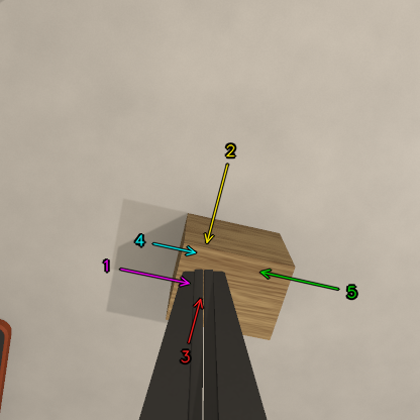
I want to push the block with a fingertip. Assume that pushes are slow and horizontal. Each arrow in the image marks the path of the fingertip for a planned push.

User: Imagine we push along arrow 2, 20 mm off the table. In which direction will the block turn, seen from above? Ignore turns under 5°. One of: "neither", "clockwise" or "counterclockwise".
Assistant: counterclockwise
